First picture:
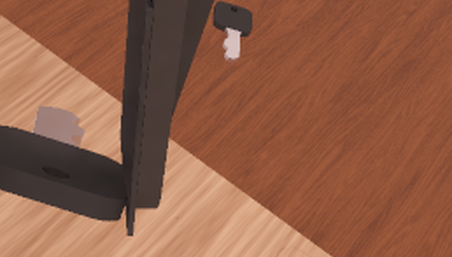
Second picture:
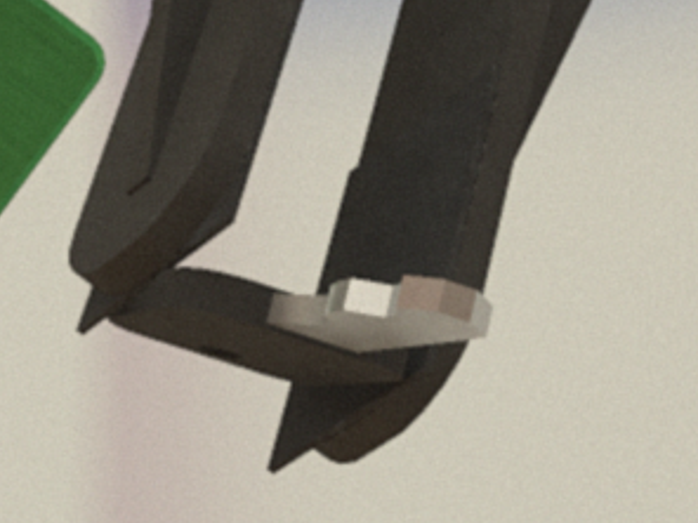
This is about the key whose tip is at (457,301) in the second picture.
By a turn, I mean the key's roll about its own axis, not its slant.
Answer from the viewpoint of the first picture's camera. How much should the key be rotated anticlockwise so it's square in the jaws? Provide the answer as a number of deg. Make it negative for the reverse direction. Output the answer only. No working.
18

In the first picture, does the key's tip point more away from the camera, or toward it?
Away
